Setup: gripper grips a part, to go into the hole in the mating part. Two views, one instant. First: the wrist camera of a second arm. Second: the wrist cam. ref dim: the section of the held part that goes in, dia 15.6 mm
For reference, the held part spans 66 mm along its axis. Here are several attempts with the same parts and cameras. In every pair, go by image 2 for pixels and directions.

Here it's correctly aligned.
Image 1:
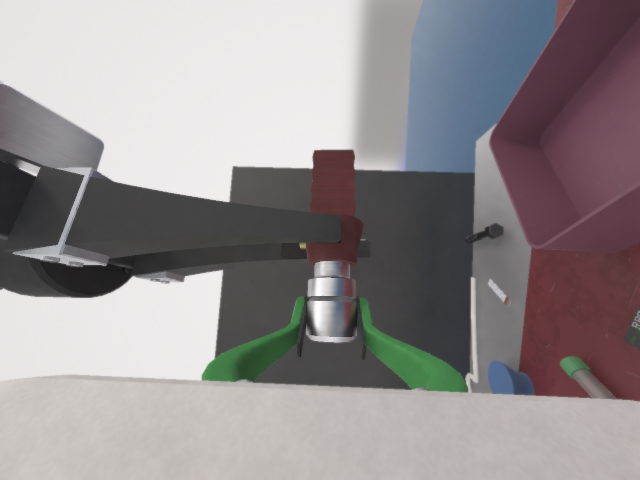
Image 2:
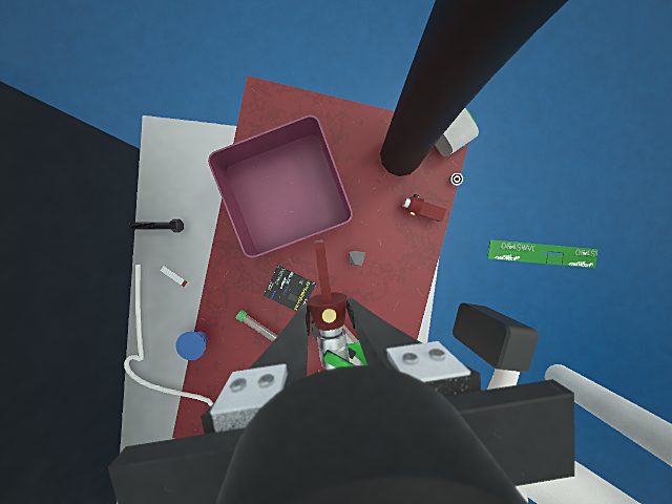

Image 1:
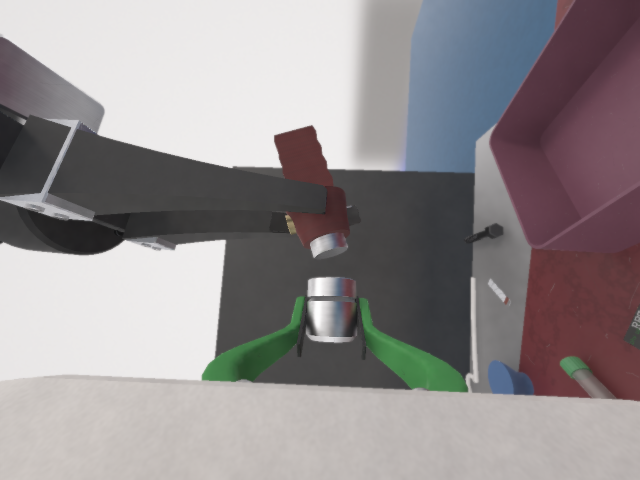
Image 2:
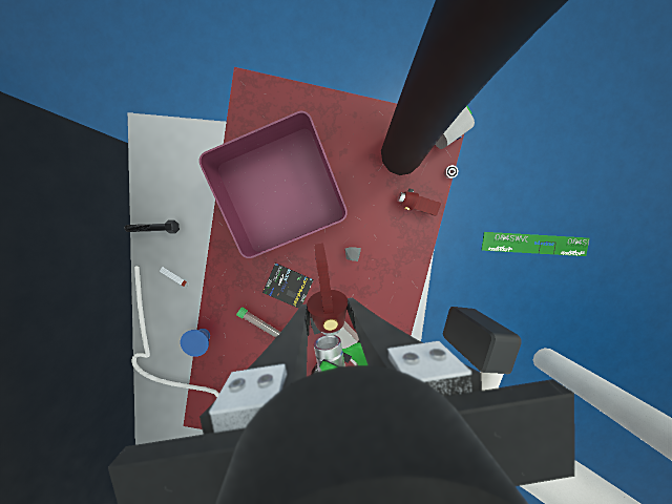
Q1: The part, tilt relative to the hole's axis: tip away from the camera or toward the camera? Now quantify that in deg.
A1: away, 18°

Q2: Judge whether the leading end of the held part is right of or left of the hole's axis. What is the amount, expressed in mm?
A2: right, 4.5 mm

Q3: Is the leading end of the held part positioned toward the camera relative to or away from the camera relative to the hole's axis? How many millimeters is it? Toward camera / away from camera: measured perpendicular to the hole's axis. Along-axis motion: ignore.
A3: toward, 0.6 mm

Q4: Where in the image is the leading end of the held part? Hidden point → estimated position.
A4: [330, 327]

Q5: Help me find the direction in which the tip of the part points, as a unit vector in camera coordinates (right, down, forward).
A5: [0.11, 0.87, 0.48]

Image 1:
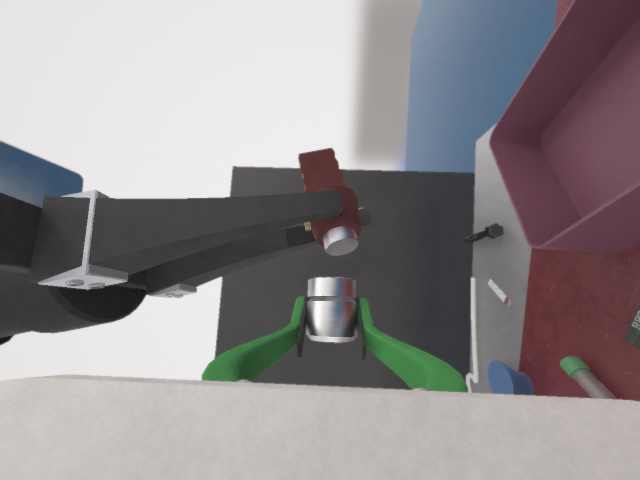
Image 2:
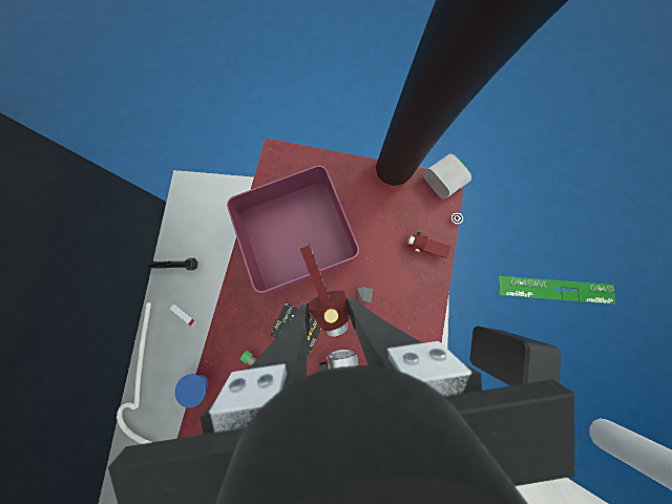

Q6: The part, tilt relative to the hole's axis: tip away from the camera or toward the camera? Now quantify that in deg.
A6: away, 14°

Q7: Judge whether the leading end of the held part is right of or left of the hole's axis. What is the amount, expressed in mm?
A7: left, 0.1 mm

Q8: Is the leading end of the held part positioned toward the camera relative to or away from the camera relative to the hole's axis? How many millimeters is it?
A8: away, 4.5 mm

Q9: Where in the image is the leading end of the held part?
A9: [337, 330]

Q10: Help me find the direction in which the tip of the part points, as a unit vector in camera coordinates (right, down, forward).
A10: [0.35, 0.93, 0.14]

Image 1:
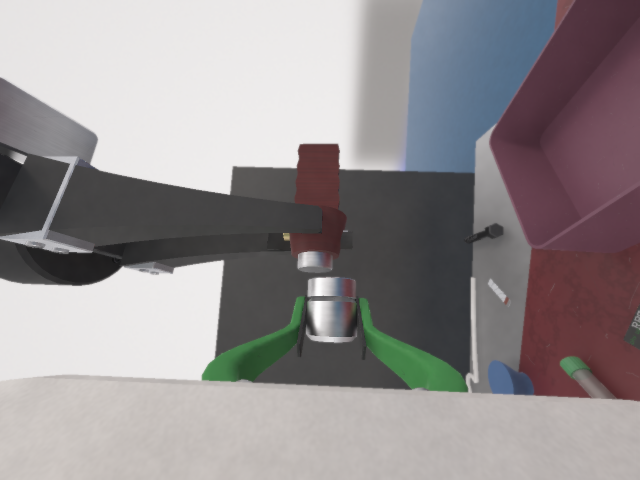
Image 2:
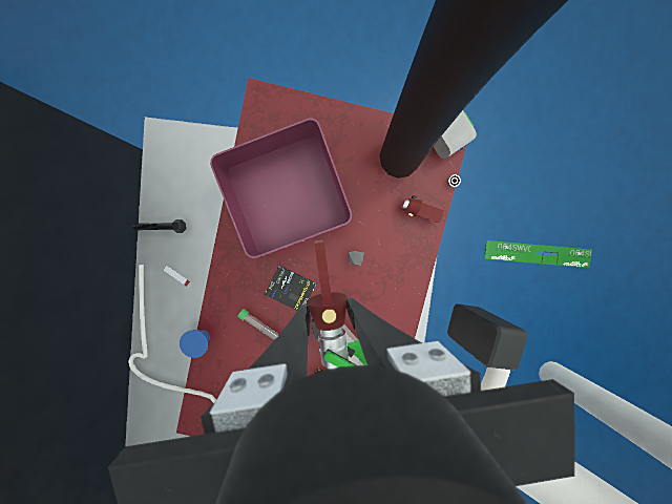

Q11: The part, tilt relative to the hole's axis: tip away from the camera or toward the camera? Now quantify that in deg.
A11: 0°

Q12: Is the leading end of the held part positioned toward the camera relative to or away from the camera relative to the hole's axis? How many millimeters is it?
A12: toward, 7.7 mm

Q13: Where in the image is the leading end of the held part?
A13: [331, 332]

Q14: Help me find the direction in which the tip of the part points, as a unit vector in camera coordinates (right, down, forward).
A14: [0.13, 0.98, 0.13]

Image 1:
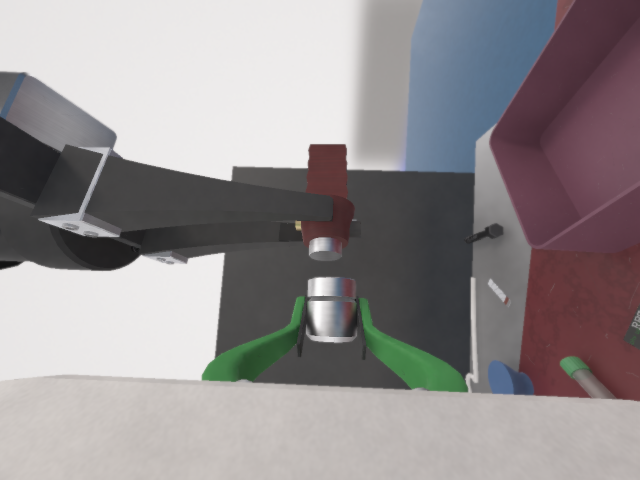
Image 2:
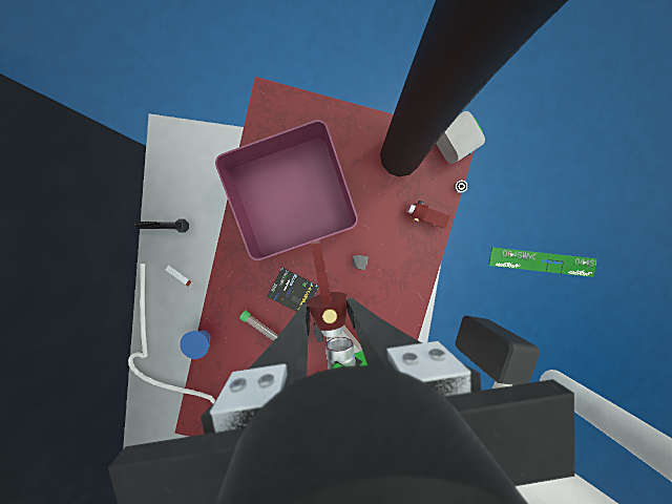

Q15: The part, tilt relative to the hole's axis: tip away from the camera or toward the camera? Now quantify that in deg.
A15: 0°

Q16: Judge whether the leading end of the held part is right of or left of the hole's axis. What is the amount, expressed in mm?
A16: left, 3.6 mm

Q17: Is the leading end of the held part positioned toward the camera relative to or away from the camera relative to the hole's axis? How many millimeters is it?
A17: toward, 3.4 mm

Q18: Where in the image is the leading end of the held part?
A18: [333, 331]

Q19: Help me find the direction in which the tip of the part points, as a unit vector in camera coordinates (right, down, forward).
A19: [0.19, 0.97, 0.14]
